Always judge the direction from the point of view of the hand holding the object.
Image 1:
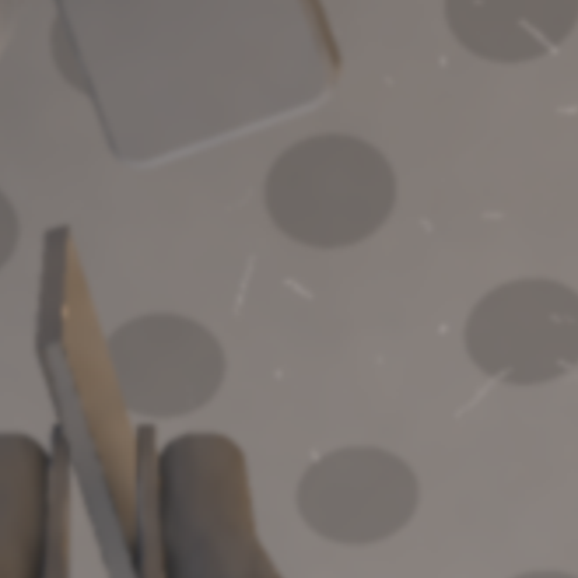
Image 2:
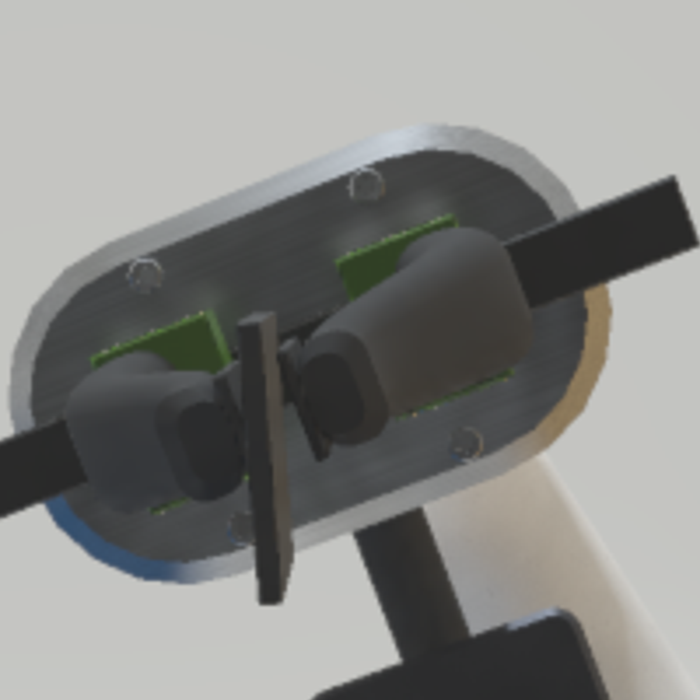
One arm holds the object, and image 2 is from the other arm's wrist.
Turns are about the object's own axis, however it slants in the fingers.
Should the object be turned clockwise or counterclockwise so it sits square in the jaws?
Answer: Clockwise
